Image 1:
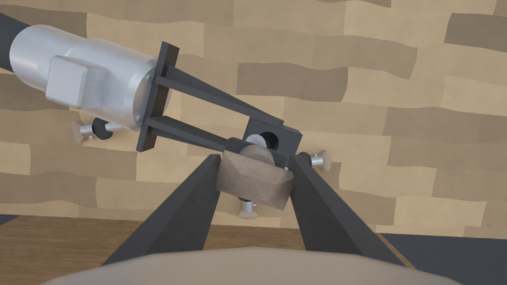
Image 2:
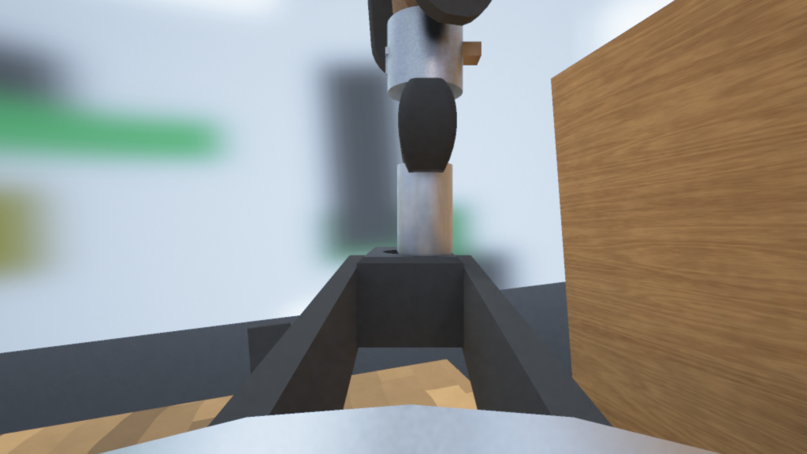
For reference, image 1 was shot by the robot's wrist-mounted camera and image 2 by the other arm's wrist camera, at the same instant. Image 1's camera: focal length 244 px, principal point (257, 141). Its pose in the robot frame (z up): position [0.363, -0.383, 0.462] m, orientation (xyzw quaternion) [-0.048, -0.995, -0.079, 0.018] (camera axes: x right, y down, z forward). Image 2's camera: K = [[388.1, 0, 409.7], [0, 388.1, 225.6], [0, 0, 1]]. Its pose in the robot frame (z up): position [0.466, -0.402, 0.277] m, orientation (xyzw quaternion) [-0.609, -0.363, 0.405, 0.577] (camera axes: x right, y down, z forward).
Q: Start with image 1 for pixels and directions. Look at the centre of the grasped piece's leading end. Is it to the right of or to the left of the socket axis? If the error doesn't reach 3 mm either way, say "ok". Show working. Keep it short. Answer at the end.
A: Tip at (255, 144), socket at (267, 143)
Gap along the axis ≈ 0.1 mm
Pushed straight in, it lands at (255, 144)
Its miss has a component of 12.0 px left
Scale that way ≈ 1.24 px/mm
Offset = 12.0 / 1.24 = 9.7 mm
So: Left
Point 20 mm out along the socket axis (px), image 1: (268, 149)
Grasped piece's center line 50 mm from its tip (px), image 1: (255, 163)
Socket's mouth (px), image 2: (412, 251)
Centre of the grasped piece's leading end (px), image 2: (424, 253)
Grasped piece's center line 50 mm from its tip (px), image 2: (425, 89)
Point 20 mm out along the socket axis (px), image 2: (412, 190)
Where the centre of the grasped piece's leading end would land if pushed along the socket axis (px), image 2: (424, 254)
